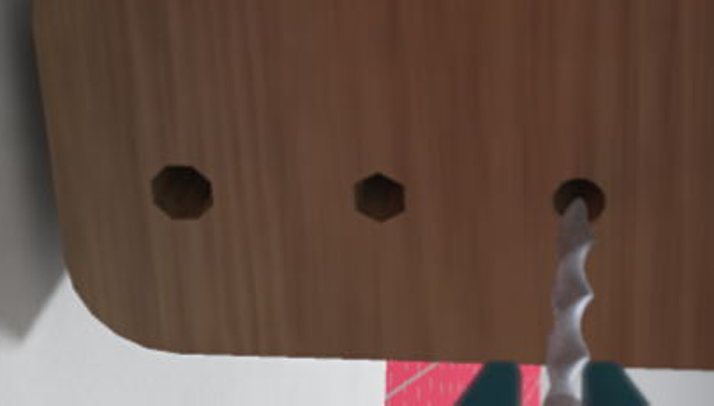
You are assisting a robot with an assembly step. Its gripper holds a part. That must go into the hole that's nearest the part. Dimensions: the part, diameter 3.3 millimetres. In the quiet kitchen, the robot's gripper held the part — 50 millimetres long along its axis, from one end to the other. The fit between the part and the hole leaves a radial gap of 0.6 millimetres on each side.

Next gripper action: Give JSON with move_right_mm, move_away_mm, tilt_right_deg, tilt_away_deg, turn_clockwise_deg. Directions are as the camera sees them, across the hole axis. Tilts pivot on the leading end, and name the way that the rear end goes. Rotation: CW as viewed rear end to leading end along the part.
{"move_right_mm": 0.0, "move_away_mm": -0.3, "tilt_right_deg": 0, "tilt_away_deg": 0, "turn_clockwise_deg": 0}
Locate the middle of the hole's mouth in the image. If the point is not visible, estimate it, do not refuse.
(579,203)
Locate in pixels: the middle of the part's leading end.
(578,214)
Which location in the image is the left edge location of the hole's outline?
(553,200)
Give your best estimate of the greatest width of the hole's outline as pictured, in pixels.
52
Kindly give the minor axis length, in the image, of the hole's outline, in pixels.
46
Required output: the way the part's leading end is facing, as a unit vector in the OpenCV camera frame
[0.05, -0.37, 0.93]
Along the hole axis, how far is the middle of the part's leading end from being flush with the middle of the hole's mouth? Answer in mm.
1.5 mm
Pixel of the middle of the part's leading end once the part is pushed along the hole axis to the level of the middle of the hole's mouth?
(579,206)
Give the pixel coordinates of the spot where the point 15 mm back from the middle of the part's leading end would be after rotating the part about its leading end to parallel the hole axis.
(569,311)
